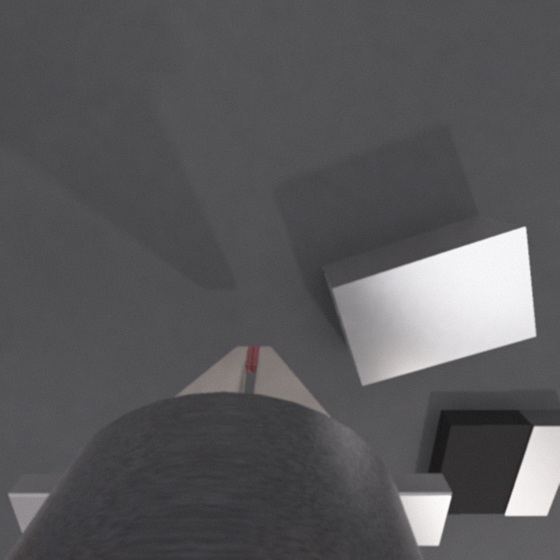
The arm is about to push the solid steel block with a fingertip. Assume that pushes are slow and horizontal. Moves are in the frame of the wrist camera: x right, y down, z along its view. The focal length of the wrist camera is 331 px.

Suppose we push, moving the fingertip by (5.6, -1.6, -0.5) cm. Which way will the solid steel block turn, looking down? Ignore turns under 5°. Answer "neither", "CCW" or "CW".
neither
